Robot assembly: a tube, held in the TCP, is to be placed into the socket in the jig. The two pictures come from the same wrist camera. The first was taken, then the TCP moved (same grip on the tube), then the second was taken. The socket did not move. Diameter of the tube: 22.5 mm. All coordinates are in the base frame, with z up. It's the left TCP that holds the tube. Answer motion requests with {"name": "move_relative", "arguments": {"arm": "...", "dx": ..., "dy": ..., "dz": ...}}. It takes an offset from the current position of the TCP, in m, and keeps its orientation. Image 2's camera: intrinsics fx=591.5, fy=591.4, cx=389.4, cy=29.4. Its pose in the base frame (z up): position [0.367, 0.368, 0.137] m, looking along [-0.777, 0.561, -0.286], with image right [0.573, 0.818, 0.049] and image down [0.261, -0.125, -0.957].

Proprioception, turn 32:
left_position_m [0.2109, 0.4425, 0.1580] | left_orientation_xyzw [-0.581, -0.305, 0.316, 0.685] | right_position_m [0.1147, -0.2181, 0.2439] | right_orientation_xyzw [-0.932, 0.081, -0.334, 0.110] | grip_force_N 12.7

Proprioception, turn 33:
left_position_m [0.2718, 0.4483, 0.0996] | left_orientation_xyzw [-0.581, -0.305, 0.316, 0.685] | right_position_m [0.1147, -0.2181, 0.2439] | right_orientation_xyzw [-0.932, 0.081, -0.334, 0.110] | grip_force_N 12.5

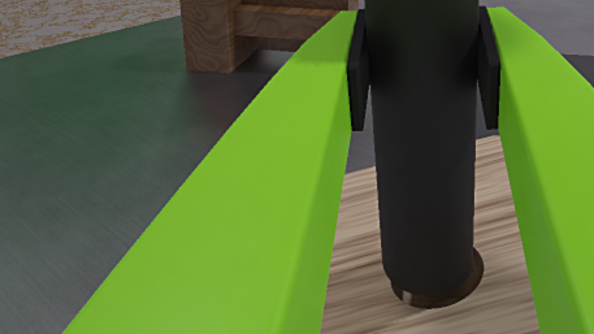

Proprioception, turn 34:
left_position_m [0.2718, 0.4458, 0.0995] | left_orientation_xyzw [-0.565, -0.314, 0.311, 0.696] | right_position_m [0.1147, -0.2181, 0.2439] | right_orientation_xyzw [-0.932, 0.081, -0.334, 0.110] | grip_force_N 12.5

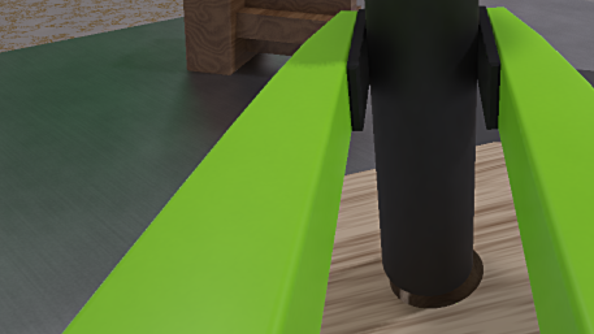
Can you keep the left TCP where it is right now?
{"name": "move_relative", "arguments": {"arm": "left", "dx": 0.0000, "dy": 0.0000, "dz": 0.0000}}
